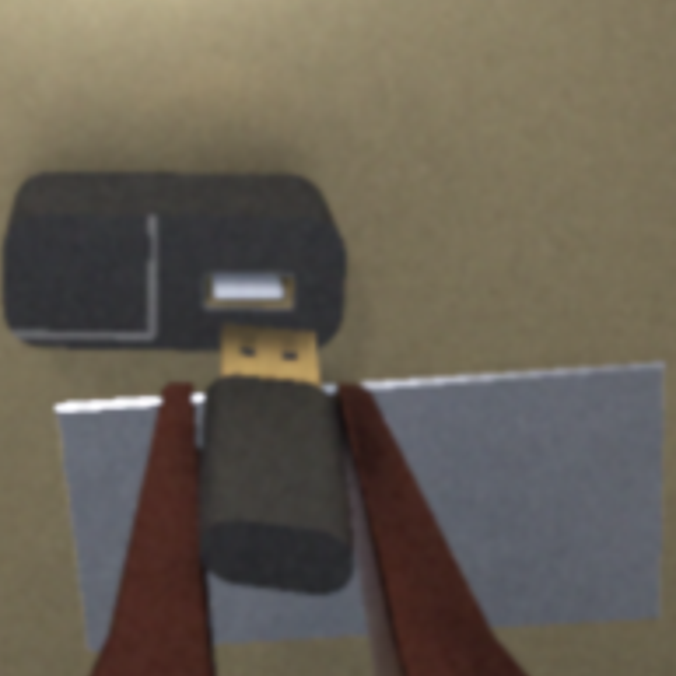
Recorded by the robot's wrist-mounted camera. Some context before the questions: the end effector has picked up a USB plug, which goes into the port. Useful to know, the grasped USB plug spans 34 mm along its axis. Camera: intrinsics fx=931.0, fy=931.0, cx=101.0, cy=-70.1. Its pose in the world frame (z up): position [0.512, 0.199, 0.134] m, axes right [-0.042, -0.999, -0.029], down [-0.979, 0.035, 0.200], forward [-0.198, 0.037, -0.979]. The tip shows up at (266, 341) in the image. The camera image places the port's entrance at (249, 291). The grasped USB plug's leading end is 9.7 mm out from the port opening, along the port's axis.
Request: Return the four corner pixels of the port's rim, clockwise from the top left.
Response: (205, 274), (294, 275), (292, 307), (205, 306)
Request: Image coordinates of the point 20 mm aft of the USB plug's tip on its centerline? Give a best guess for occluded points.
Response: (271, 453)
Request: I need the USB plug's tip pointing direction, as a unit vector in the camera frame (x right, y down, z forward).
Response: [0.14, -0.20, 0.97]
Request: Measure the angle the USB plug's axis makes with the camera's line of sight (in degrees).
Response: 35
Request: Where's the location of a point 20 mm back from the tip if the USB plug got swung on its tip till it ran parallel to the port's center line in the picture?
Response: (292, 454)
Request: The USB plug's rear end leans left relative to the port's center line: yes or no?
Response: Yes
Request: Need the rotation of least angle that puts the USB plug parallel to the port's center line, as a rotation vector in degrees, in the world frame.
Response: [7, 0, 0]
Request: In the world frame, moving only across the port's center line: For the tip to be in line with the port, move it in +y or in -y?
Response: +y
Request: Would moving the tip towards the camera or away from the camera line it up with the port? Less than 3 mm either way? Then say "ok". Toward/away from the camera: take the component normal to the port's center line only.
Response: ok
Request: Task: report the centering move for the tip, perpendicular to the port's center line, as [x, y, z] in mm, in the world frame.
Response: [1.3, 1.1, 0.0]
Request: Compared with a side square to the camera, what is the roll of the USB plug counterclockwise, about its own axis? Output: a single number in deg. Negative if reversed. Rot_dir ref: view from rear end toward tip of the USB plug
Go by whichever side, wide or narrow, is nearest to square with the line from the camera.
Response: -5
